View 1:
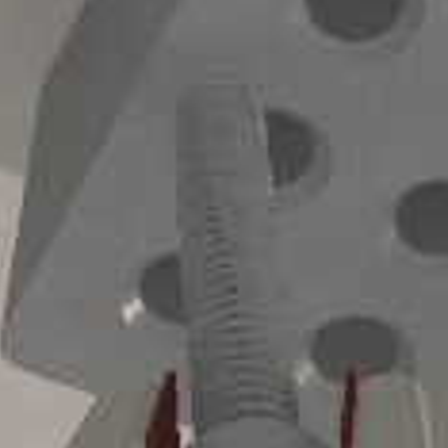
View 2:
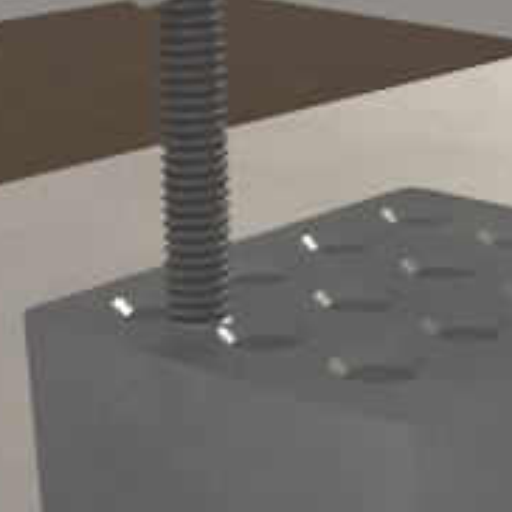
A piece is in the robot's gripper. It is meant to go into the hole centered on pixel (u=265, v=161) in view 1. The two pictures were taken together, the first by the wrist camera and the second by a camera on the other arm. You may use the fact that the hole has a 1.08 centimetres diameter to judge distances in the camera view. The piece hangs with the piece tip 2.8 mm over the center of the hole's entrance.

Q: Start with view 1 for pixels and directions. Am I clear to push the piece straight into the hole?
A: Not yet. Tilt the piece's back end 4.8° to the left, pivoting on its leading end. Shift the piece 5 mm to the right and 8 mm further from the camera. Then slide it straight in.
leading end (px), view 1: (217, 113)
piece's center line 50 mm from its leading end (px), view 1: (247, 427)
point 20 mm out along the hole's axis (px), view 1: (263, 274)
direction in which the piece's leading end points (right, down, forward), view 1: [-0.15, -0.58, 0.80]
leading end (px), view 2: (200, 323)
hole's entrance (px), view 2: (265, 333)
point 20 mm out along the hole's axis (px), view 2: (260, 205)
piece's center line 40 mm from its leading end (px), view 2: (191, 50)
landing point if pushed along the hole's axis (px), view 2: (201, 340)
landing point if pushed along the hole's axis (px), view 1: (218, 99)
